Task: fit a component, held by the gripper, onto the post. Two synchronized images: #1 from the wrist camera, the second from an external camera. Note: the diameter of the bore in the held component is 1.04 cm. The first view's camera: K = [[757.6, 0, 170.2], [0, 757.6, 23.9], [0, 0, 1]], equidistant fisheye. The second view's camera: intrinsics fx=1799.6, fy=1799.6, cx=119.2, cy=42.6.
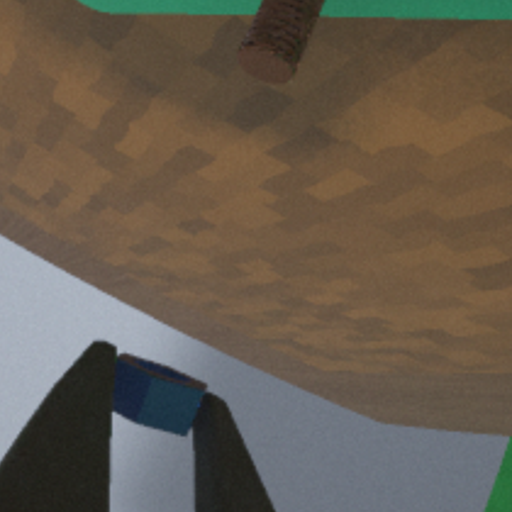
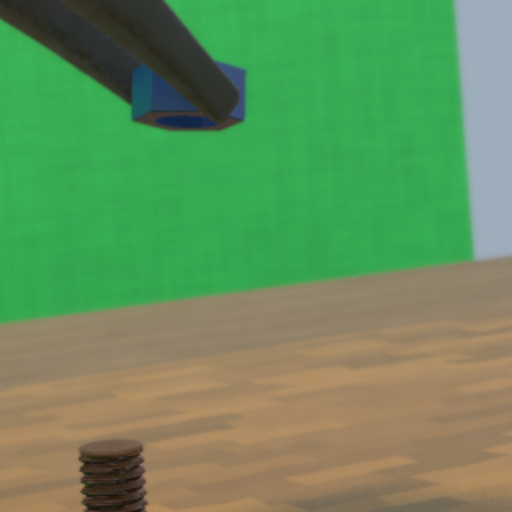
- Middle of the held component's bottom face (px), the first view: (162,370)
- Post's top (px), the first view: (264,67)
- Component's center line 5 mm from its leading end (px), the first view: (151,397)
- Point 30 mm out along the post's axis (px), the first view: (186,237)
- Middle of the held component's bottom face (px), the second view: (187,121)
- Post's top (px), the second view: (110,445)
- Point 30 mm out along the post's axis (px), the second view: (95,241)
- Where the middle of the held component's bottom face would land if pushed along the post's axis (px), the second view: (208,411)
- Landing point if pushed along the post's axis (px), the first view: (265,143)
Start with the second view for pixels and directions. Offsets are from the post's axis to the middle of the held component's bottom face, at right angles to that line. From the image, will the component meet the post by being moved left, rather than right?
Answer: Yes
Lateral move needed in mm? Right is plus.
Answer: -15.4 mm
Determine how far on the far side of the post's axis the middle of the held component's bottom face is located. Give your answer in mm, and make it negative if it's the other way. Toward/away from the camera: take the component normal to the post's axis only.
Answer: 22.5
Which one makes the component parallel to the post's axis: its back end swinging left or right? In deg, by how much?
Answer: 6° left
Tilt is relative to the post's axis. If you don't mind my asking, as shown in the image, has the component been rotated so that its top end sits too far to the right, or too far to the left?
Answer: Its top end sits 6° too far to the right.
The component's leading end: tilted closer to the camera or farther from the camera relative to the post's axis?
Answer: Closer
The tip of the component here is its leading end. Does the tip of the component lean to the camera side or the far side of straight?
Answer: It leans to the camera side, by 12°.
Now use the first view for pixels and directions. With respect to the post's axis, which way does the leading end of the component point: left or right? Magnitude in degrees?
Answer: 4° left
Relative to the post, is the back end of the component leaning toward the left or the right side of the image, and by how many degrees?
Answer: Toward the right side, 4 degrees
